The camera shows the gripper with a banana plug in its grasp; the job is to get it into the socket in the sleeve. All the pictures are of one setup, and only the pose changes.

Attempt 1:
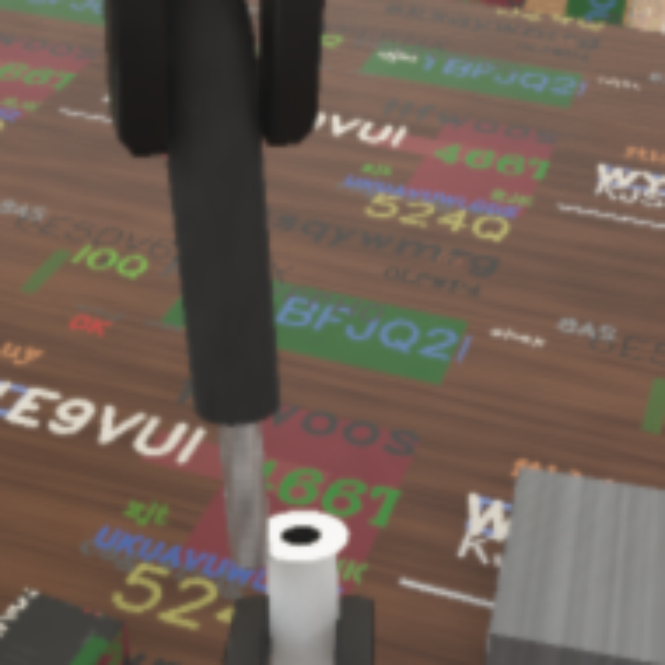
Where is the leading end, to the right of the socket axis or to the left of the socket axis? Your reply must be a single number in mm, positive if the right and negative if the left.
-5.1
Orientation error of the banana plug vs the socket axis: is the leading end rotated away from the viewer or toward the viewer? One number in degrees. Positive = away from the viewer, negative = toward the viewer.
4
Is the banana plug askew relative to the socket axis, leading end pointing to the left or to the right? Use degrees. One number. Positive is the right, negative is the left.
2
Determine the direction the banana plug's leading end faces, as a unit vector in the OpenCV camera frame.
[0.02, 0.86, 0.51]
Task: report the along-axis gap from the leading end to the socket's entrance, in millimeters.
0.3

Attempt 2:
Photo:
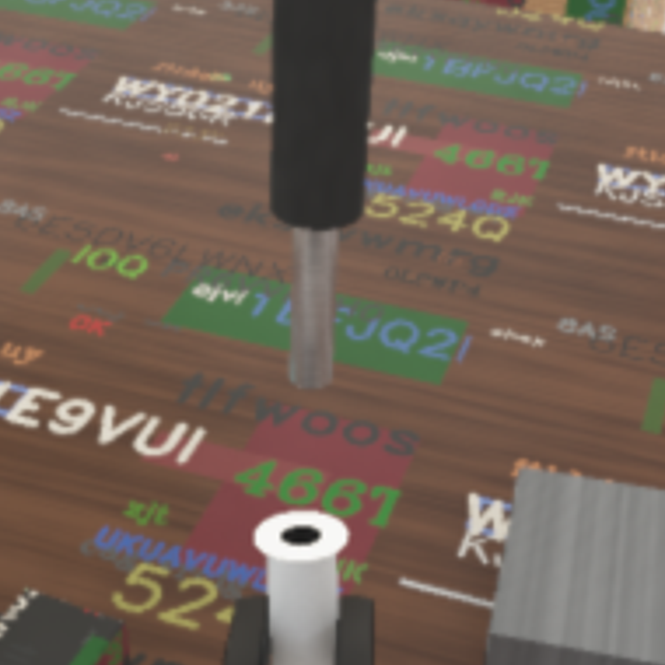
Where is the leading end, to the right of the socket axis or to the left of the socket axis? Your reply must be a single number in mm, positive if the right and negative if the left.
1.3
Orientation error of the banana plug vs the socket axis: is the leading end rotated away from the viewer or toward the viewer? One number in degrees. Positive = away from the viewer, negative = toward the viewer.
11
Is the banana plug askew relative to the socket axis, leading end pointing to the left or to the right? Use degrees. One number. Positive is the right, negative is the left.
-3
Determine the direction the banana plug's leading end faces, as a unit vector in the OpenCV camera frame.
[-0.06, 0.80, 0.60]
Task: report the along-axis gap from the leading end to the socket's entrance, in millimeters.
19.6

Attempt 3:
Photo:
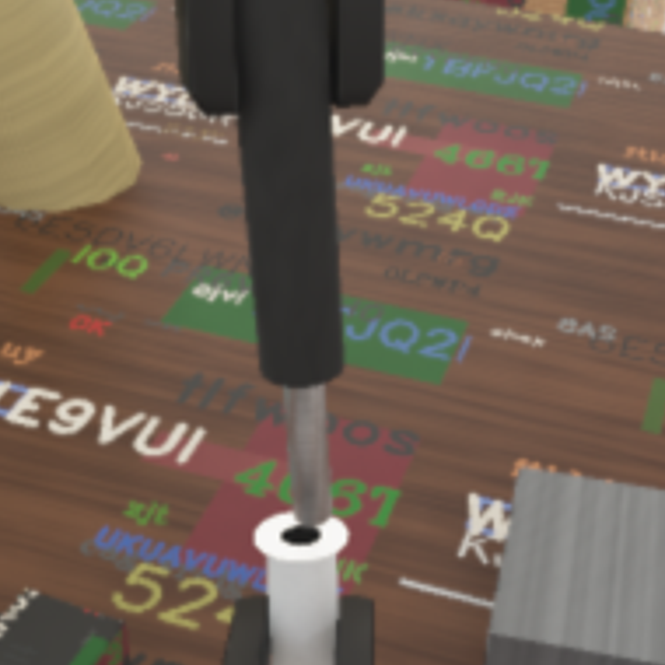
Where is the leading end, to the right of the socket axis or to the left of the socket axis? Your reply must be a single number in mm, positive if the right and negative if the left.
1.3
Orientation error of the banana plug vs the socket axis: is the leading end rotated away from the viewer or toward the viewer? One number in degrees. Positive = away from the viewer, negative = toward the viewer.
7
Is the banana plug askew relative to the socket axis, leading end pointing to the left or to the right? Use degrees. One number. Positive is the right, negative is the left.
2
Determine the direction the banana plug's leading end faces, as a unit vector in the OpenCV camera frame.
[0.03, 0.84, 0.54]
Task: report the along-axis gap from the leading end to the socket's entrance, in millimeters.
2.6

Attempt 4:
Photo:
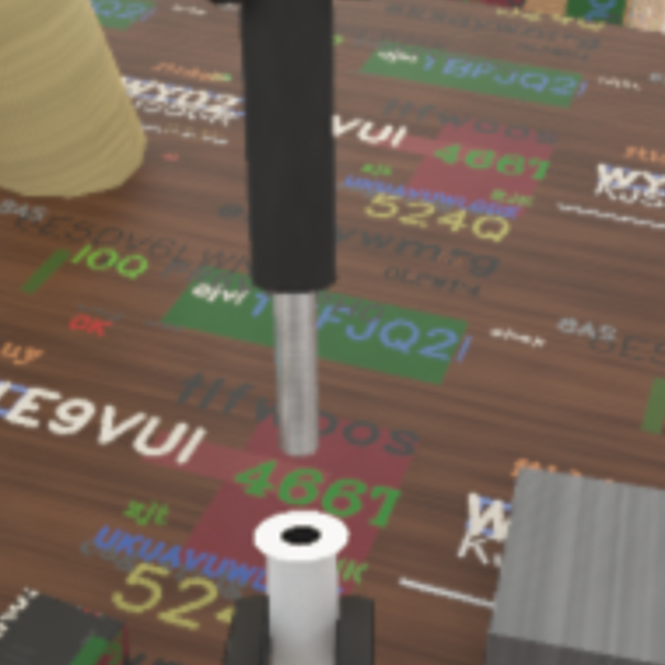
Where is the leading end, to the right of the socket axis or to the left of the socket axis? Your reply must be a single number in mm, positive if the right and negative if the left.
0.0
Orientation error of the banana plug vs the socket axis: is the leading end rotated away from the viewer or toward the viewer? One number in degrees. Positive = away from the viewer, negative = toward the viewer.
0
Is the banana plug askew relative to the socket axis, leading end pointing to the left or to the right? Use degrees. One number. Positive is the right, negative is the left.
0
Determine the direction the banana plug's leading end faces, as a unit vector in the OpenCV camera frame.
[0.00, 0.90, 0.44]
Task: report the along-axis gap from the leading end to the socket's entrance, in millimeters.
9.9

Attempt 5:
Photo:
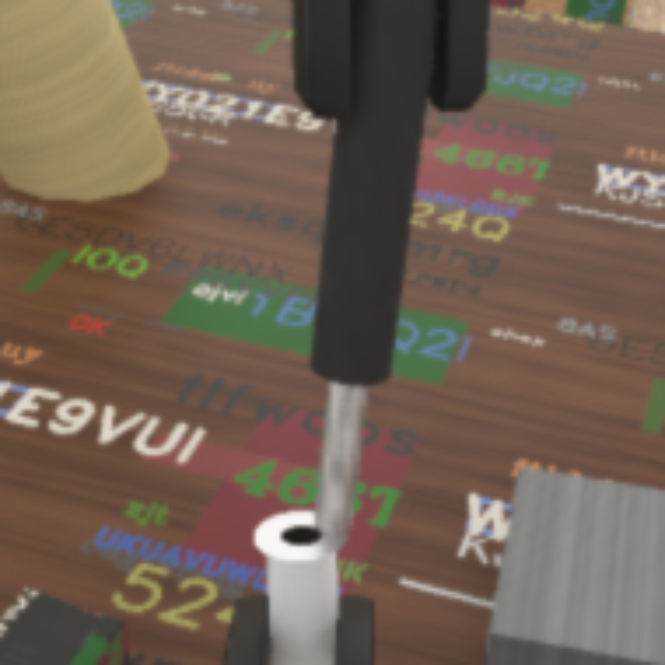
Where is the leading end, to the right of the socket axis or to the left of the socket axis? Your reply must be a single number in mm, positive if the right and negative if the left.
3.1
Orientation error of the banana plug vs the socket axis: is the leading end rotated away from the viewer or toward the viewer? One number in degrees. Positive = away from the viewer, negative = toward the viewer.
0
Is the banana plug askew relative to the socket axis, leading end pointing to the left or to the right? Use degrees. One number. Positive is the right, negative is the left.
-7
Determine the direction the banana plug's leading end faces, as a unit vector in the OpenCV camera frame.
[-0.12, 0.90, 0.43]
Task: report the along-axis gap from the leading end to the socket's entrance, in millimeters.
0.3

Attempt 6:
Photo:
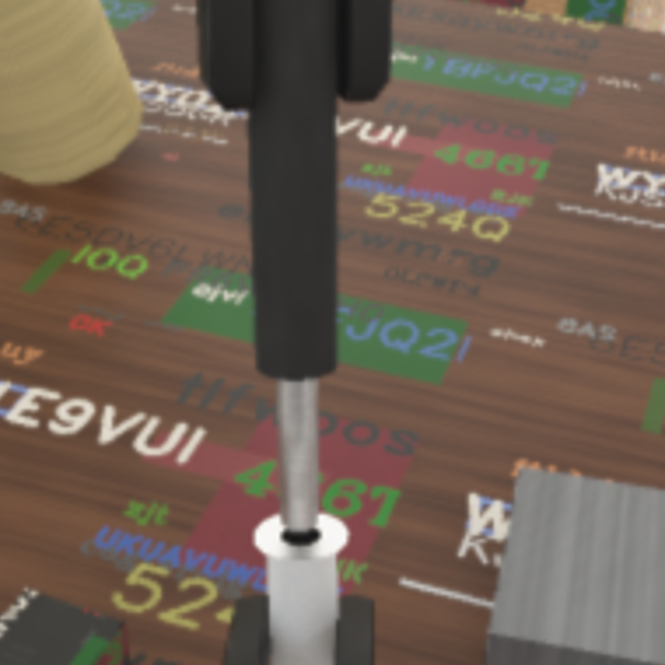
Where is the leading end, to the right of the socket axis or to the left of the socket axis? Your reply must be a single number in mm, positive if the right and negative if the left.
-0.1
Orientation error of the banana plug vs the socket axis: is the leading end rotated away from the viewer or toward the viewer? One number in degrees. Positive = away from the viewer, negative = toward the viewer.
0
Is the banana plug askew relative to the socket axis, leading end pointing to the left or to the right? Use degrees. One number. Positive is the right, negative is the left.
-1
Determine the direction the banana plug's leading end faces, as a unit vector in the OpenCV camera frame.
[-0.01, 0.90, 0.44]
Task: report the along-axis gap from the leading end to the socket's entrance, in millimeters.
1.2

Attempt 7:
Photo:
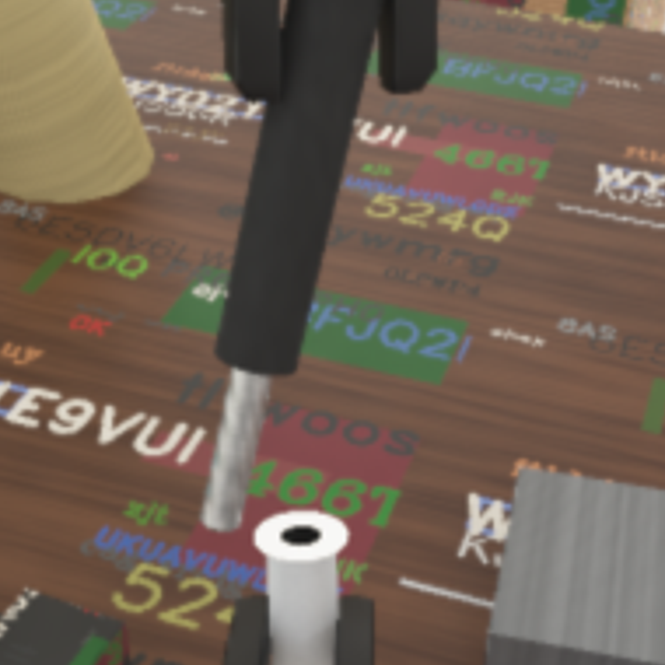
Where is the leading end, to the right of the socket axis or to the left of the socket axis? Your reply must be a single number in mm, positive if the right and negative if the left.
-8.2
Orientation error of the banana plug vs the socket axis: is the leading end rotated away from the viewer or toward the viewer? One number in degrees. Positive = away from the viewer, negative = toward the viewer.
-3
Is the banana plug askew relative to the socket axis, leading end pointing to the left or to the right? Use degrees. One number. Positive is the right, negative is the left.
-14
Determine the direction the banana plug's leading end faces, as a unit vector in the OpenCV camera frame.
[-0.24, 0.90, 0.36]
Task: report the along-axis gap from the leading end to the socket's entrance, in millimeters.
3.2

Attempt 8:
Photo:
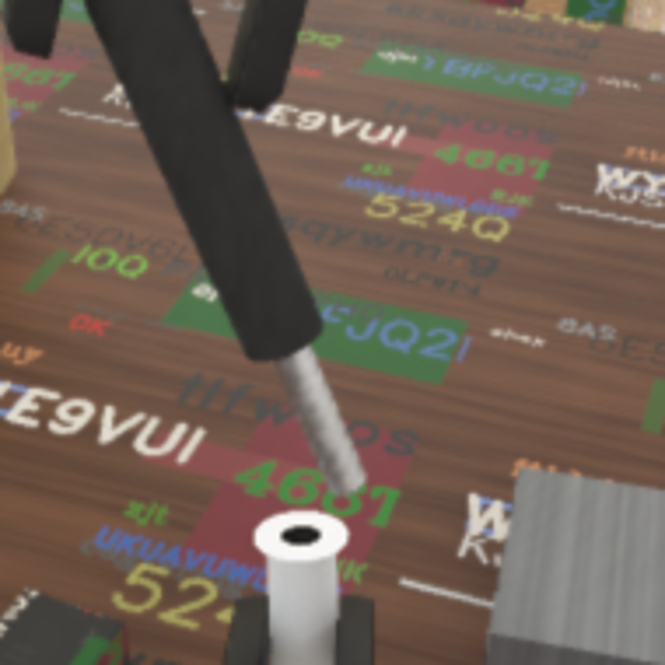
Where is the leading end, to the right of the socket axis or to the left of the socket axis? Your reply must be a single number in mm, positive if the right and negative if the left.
5.0
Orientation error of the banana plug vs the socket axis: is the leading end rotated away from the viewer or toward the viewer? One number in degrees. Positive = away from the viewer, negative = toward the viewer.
6
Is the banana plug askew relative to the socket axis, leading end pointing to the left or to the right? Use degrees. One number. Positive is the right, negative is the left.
19
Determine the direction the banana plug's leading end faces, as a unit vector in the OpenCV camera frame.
[0.33, 0.80, 0.51]
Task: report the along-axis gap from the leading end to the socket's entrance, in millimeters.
6.0
